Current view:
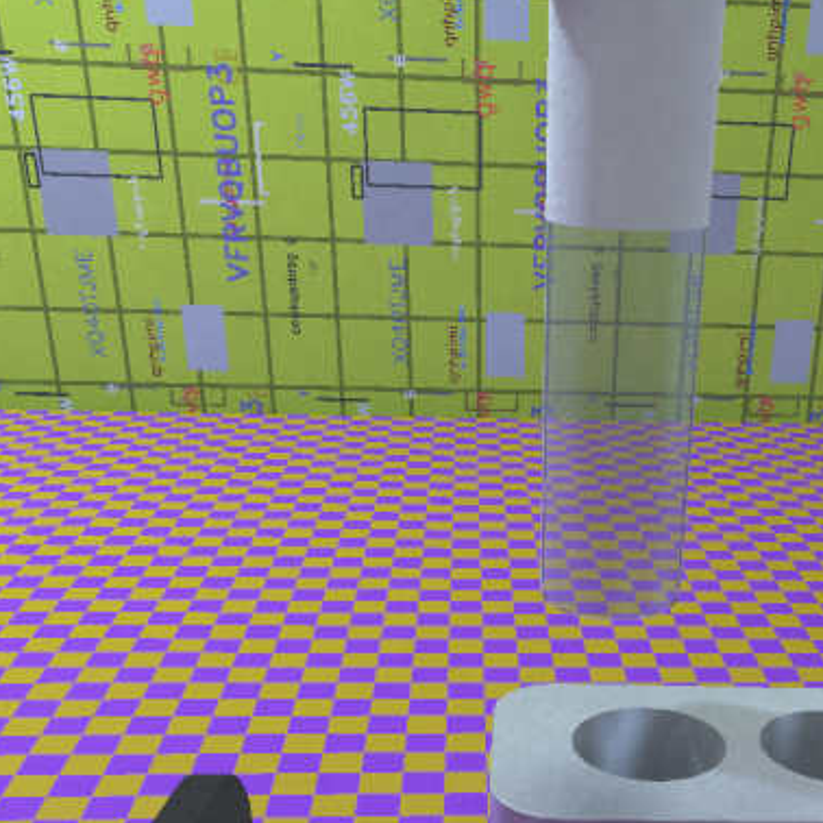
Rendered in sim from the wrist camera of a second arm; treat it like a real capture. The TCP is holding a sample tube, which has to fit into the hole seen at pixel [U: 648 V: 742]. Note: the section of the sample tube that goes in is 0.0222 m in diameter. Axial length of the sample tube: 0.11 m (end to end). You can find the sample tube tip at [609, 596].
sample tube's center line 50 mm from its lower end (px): [625, 258]
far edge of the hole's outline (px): [649, 708]
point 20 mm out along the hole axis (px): [657, 625]
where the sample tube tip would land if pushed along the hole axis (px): [604, 706]
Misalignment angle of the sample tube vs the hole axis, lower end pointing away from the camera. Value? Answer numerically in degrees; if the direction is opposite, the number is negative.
0
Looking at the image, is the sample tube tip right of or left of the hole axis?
left
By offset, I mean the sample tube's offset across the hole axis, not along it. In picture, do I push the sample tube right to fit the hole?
Yes
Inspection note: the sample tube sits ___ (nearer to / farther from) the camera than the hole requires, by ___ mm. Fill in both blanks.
Farther from, 12 mm
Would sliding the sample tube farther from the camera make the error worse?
Yes
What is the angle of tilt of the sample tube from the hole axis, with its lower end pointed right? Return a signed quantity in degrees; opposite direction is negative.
0
